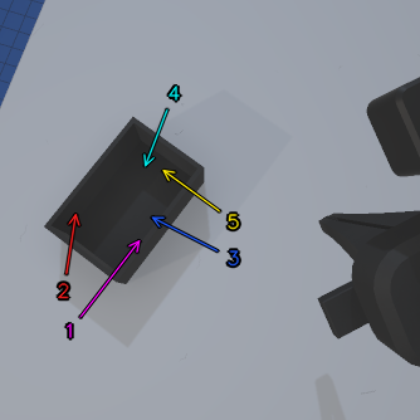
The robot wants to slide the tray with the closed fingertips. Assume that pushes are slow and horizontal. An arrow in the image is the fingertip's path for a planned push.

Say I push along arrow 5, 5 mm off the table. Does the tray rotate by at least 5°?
Yes
